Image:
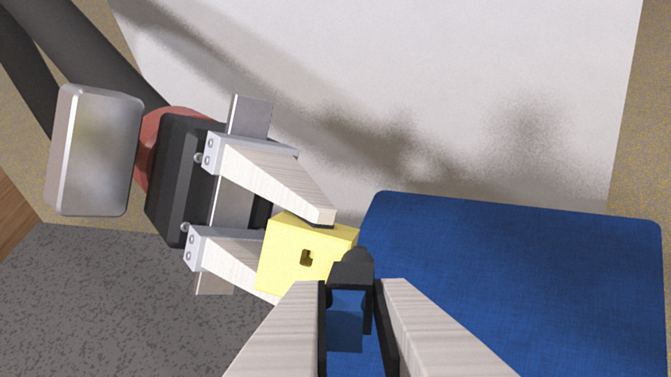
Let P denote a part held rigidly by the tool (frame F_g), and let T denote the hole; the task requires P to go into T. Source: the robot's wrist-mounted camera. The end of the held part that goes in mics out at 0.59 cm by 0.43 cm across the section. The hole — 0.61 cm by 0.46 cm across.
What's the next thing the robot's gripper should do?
Swing the part's back end 4.5° to the left, pivoting on its tip. Roll it 12.3° clockwise, as seen from its back end. Move the part 20.7 mm to the left and 6.9 mm toward the bottom of the picture. Then guide it straight in.
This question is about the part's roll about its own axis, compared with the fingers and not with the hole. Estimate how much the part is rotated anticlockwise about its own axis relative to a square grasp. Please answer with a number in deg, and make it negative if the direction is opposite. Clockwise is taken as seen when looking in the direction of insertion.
-1.6
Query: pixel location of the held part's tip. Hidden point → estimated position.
(359, 255)
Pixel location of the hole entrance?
(306, 258)
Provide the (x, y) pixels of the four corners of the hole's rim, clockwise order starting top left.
(302, 247), (315, 251), (311, 268), (298, 264)
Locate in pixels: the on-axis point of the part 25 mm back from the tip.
(354, 280)
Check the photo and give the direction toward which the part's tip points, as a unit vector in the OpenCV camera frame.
[0.09, -0.14, 0.99]
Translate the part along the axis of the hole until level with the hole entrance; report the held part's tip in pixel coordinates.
(367, 240)
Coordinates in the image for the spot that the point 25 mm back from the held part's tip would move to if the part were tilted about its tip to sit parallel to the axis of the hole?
(346, 278)
